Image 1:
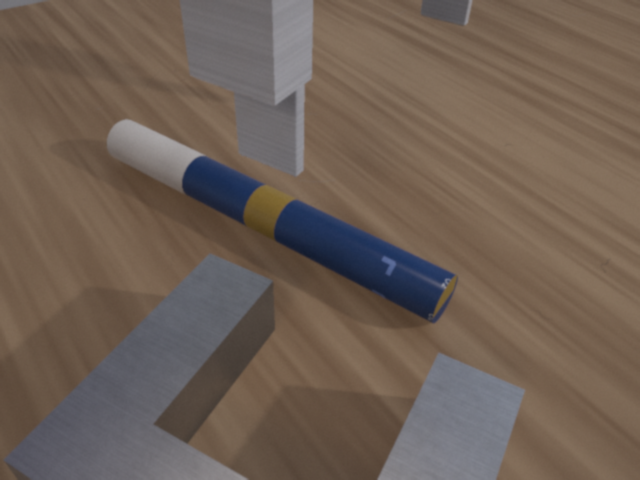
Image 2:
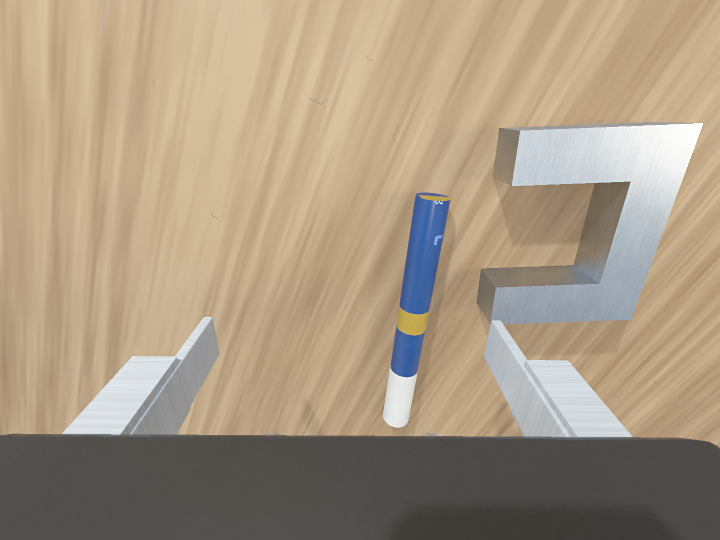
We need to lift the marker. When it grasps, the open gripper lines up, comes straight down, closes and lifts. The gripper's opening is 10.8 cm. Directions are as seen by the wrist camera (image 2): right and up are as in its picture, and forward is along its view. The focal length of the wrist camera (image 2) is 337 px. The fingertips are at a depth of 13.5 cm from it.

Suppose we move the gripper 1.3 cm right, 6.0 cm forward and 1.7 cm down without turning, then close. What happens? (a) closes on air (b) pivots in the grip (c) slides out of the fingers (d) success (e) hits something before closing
d

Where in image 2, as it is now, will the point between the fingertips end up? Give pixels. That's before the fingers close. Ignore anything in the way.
[377, 344]

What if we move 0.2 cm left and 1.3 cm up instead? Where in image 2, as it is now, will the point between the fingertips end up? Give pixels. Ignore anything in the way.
[347, 304]

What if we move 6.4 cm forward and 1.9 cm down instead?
[355, 347]

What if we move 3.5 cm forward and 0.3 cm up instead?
[354, 317]

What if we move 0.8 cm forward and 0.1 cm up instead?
[353, 330]

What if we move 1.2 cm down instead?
[353, 365]

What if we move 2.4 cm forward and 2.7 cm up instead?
[354, 268]
